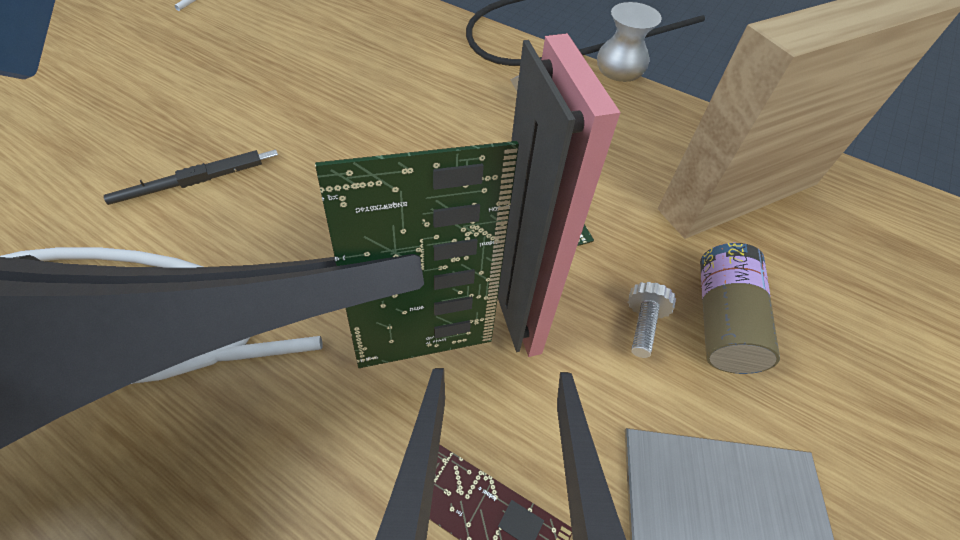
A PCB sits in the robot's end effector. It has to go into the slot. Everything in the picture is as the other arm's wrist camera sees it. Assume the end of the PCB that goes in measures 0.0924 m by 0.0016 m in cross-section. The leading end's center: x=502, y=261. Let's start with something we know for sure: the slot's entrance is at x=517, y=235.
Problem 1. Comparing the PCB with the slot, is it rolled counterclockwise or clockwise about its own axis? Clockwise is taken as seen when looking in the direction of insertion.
counterclockwise
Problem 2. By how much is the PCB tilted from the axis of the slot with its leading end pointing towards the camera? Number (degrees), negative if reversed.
-3
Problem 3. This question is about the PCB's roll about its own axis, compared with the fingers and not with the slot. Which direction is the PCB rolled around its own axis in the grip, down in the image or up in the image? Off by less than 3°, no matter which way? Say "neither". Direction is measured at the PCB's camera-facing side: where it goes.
down
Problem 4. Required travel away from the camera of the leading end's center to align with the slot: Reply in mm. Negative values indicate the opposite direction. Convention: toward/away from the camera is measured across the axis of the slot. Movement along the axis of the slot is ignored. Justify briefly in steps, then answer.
Leading end at x=502, y=261, slot at x=517, y=235
Gap along the axis ≈ 6.2 mm
Pushed straight in, it lands at x=519, y=257
Its miss has a component of 2.3 px away from the camera
Scale that way ≈ 0.79 px/mm
Offset = 2.3 / 0.79 = 2.9 mm
Final answer: -2.9
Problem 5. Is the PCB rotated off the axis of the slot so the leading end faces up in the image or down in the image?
down
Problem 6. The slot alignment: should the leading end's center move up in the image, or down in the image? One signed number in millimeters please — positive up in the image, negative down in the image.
7.3
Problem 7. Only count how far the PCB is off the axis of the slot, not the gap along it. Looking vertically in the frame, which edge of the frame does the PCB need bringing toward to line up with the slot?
The top edge
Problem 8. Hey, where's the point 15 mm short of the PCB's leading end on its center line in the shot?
x=459, y=268
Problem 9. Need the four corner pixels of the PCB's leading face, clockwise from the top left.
x=516, y=148, x=518, y=151, x=492, y=338, x=491, y=335
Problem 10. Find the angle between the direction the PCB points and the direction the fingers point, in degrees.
3
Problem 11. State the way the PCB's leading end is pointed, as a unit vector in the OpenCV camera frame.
[0.96, -0.16, 0.23]
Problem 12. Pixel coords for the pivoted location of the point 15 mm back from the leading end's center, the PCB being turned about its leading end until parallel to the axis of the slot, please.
x=458, y=269
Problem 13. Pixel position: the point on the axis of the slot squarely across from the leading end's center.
x=499, y=239
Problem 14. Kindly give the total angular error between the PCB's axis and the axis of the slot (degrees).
3
